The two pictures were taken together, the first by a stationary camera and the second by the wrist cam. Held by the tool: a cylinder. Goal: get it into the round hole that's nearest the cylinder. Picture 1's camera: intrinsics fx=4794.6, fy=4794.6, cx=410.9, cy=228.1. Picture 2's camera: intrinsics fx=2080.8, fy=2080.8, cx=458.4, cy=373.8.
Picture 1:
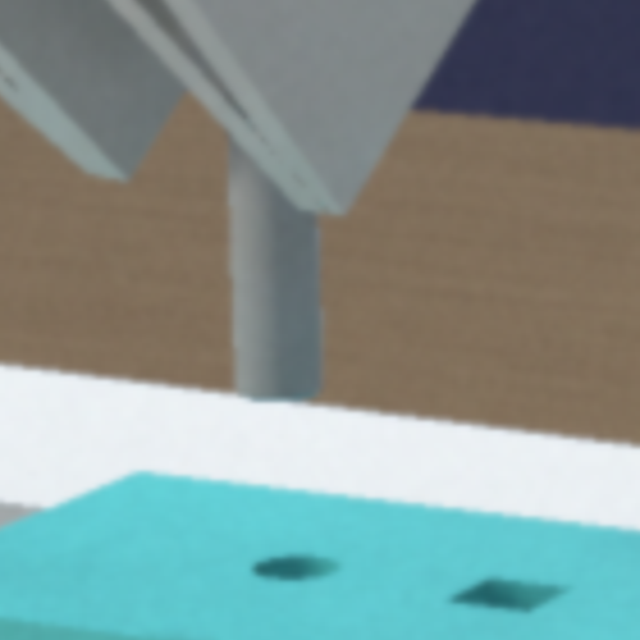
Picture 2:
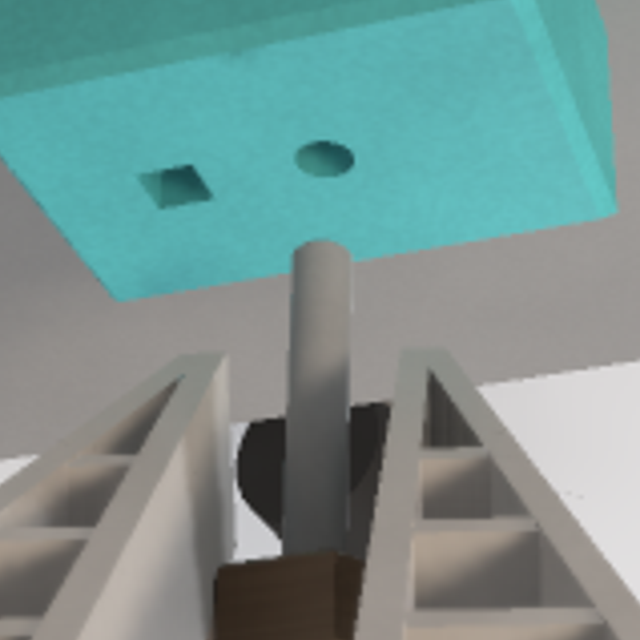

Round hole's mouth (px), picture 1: (296, 567)
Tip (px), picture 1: (279, 395)
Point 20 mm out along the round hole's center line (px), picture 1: (284, 182)
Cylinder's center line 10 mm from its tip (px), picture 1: (273, 200)
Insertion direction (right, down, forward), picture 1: [0.02, 0.98, 0.19]
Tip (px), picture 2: (322, 253)
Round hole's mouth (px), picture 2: (324, 159)
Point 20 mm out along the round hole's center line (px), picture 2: (318, 384)
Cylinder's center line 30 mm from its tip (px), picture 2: (312, 626)
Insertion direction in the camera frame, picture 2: [-0.01, -0.86, 0.51]
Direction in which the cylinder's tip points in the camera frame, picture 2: [-0.01, -0.86, 0.51]
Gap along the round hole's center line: 9.2 mm
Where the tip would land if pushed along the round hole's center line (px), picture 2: (325, 154)
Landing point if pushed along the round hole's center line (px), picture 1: (285, 570)
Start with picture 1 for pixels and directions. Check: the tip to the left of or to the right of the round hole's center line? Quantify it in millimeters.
Left, 0.6 mm
